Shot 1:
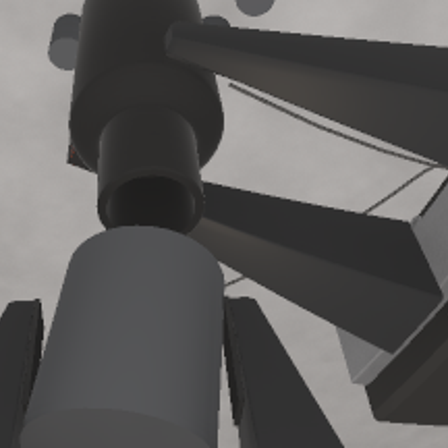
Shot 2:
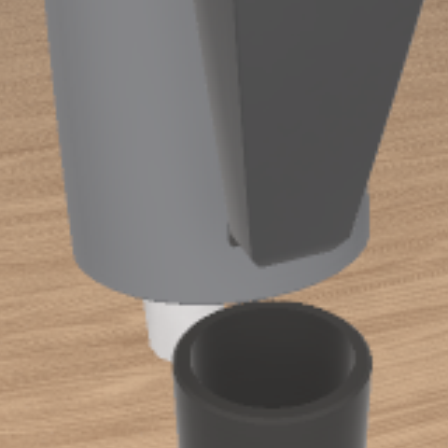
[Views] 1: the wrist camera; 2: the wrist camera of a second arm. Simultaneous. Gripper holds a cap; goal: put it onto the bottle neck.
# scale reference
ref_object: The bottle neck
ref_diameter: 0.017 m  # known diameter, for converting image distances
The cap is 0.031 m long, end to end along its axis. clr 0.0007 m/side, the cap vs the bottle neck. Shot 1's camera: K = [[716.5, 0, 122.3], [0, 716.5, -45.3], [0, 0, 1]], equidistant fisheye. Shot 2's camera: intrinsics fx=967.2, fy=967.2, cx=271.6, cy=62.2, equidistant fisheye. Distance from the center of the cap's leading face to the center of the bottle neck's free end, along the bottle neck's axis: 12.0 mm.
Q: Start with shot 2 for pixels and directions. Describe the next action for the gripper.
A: Swing the cap's rear end 3 degrees right and 7 degrees closer to the camera, pivoting on its leading end. Shift the cap 0.004 m right. Then guide it straight on.
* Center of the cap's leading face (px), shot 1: (145, 281)
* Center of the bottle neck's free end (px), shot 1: (151, 209)
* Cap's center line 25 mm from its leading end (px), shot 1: (123, 420)
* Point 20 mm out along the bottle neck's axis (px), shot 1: (155, 303)
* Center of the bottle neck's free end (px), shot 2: (272, 354)
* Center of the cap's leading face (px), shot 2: (220, 237)
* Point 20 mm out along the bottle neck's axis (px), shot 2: (272, 142)
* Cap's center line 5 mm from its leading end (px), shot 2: (216, 177)
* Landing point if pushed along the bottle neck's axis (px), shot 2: (224, 358)
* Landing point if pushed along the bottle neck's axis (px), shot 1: (143, 227)

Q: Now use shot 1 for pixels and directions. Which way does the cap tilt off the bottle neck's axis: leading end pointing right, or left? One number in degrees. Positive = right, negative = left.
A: 8

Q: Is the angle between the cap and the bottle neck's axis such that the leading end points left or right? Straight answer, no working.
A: Right
